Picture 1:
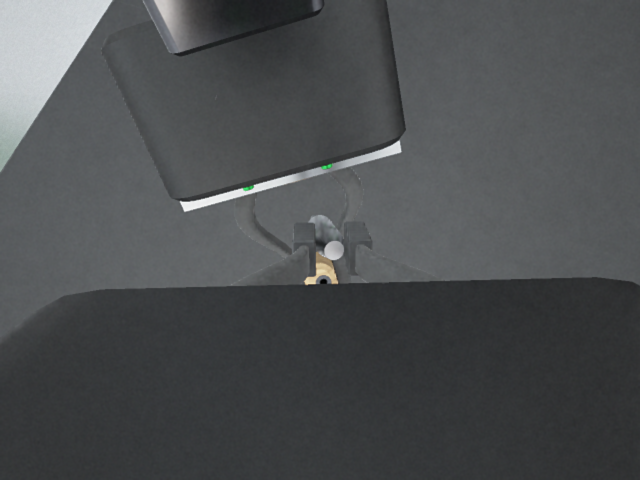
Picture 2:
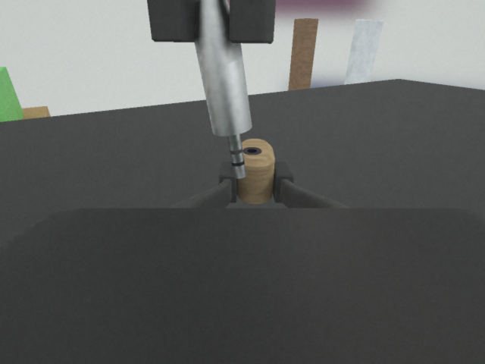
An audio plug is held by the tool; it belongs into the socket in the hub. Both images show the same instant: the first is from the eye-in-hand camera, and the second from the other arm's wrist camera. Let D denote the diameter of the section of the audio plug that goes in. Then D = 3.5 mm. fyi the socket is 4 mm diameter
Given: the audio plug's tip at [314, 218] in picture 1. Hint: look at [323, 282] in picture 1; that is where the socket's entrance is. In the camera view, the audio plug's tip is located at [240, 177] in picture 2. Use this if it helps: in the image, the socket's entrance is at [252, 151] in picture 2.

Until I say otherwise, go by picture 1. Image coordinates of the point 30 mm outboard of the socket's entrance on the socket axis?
[325, 313]
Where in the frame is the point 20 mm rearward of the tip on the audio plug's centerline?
[322, 231]
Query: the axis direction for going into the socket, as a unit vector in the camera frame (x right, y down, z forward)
[-0.02, -0.30, 0.95]
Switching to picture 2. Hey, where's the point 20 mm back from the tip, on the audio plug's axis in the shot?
[228, 105]
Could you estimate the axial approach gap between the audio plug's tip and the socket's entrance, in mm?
7.3
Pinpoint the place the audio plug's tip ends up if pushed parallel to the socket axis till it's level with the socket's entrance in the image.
[240, 198]
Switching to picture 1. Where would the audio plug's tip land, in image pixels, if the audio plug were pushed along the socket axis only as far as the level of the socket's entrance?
[313, 214]
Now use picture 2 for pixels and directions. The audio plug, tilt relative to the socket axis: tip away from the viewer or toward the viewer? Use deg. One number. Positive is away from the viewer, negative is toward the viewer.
-3
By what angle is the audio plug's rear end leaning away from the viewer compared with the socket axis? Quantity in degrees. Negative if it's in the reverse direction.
3
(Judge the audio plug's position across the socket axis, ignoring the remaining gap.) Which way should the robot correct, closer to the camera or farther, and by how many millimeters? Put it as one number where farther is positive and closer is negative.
+33.8 mm
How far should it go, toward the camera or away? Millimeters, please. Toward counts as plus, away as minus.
-33.8 mm
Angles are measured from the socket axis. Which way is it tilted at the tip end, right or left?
right
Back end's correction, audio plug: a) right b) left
a
